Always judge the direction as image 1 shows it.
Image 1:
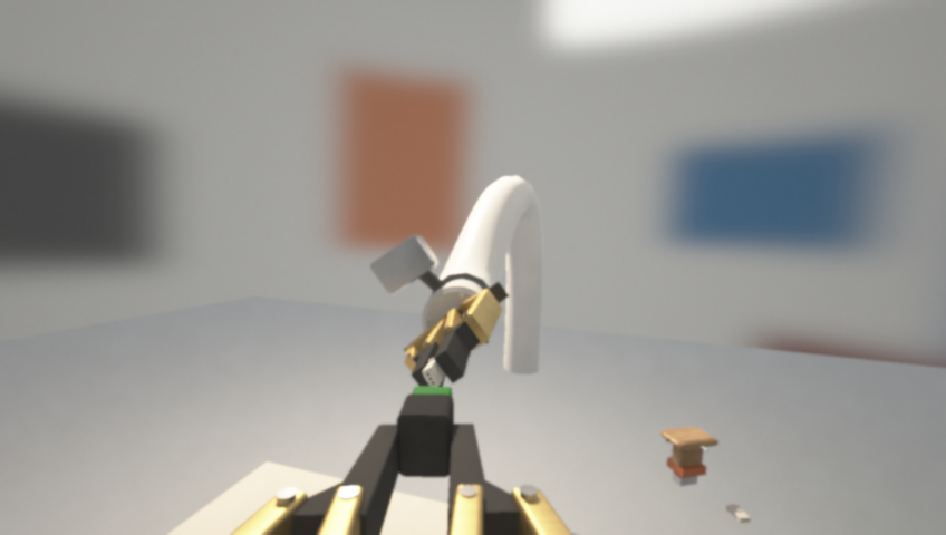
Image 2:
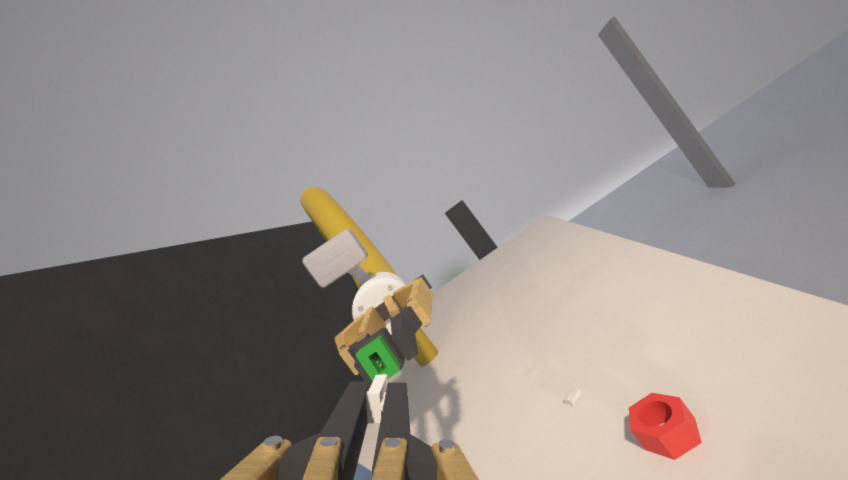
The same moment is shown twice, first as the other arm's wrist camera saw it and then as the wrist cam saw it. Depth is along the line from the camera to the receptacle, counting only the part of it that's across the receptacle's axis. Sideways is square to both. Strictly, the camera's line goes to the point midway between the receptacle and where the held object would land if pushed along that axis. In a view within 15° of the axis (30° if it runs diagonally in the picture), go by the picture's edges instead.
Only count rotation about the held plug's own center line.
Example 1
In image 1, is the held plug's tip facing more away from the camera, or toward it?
Toward

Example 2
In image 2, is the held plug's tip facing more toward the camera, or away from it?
Away
